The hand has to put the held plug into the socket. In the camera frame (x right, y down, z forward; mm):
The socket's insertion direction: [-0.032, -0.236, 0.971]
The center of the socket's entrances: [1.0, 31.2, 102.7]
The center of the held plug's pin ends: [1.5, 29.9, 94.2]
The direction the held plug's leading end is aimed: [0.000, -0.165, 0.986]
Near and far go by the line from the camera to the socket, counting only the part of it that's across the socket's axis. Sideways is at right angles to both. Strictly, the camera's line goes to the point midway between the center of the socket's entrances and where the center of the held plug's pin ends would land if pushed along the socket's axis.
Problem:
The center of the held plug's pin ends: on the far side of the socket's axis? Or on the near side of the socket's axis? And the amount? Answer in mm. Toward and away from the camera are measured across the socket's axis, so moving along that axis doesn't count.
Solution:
near side, 3 mm
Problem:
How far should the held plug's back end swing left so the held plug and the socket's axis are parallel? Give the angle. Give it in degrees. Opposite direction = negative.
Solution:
-1
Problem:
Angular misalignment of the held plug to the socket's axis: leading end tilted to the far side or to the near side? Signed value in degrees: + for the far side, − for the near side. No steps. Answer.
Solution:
4
